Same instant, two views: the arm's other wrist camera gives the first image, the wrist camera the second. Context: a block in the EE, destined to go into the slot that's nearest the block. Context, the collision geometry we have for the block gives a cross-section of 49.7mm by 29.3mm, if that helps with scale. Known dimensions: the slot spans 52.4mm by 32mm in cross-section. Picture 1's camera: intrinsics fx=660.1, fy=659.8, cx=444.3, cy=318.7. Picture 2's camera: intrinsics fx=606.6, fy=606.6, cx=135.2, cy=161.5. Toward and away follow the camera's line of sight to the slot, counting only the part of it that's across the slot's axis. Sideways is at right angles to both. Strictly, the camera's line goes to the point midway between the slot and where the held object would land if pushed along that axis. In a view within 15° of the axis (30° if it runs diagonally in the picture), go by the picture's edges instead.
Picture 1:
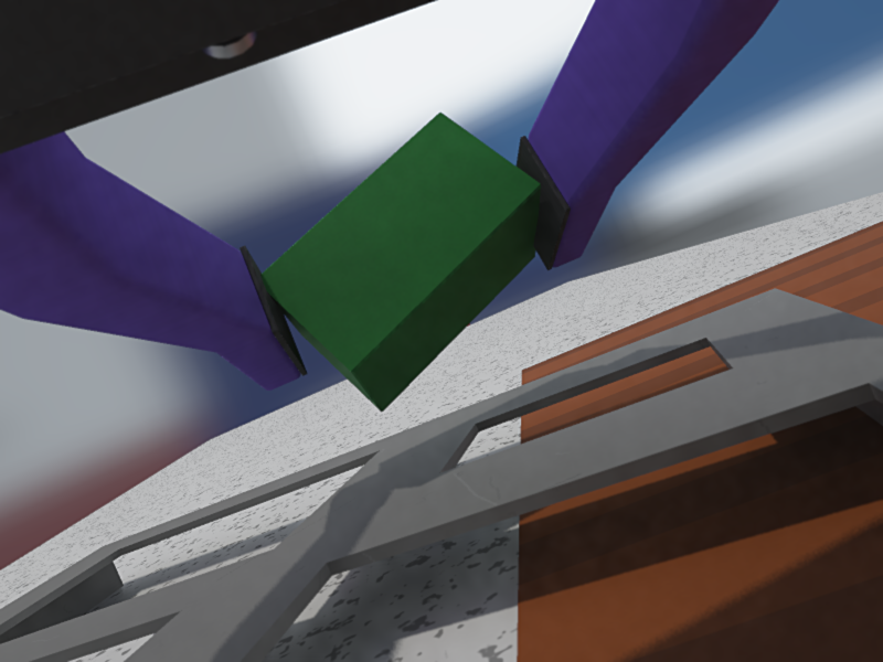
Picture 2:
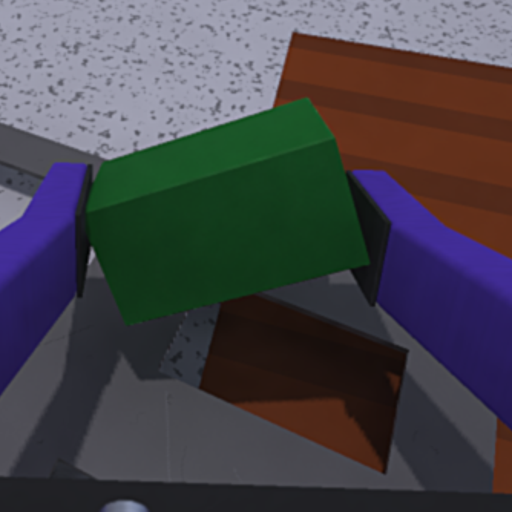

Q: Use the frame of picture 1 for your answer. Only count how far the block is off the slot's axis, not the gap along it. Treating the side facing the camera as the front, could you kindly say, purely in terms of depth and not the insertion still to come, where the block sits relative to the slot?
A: Behind it
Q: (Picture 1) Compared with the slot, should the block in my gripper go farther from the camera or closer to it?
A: It should go closer to the camera.
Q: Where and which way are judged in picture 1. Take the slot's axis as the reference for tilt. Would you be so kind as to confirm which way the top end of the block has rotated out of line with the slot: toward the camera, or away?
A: Away
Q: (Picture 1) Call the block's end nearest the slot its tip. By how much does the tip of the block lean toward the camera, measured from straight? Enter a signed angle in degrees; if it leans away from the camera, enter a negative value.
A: 19.4°
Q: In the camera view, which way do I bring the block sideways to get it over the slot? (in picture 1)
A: To the right
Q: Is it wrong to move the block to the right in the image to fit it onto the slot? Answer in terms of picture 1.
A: No
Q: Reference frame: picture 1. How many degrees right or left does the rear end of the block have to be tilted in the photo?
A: 25.9° right.
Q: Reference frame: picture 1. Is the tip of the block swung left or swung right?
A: It's swung right.
